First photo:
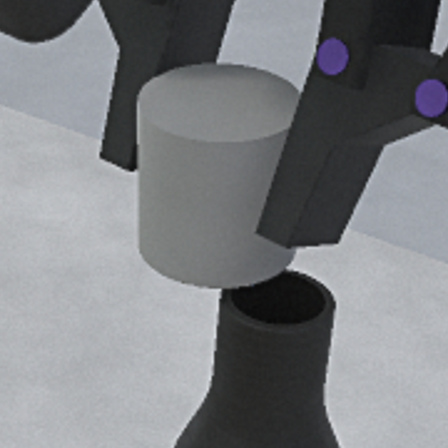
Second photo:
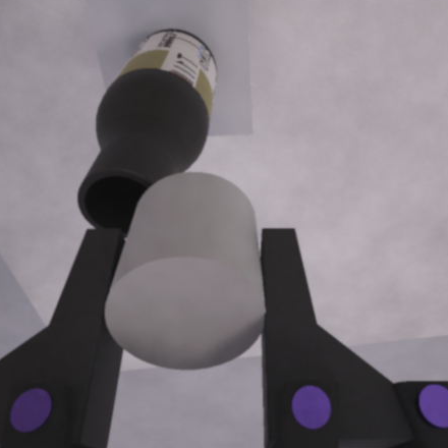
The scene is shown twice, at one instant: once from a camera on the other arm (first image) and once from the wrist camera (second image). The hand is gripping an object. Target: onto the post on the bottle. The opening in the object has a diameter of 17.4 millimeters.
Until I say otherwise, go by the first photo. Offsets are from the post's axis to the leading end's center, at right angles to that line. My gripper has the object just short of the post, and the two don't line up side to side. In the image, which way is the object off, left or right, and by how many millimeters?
Left, 9.1 mm
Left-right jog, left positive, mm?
-9.1 mm
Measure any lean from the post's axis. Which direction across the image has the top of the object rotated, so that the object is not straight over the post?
Left
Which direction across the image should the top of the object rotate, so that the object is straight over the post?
Right
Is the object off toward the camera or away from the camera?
away from the camera
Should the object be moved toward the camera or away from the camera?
toward the camera
